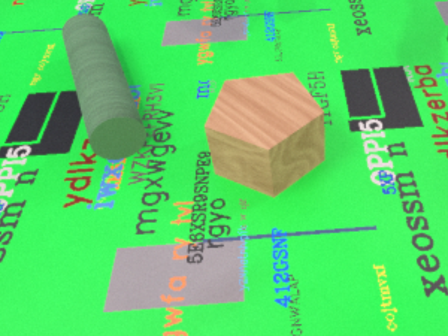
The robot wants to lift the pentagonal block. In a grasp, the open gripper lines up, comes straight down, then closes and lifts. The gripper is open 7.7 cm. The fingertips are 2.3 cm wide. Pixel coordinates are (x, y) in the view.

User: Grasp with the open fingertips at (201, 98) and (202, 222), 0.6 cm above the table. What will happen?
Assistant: It slips out as the fingers close.
